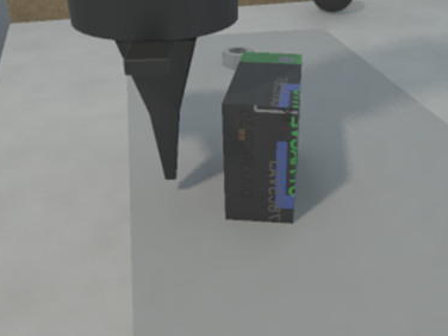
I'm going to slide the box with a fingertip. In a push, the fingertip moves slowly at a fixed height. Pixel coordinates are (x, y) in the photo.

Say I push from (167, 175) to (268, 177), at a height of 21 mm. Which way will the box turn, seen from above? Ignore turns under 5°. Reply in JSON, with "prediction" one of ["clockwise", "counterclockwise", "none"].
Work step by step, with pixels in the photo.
In the photo, it goes mostly right.
The center of mass is at (266, 131). Projected to the push's height, it's at (266, 148).
The push's line passes below the center of mass.
Pushing right, below the center of mass, turns it counterclockwise.
Answer: {"prediction": "counterclockwise"}
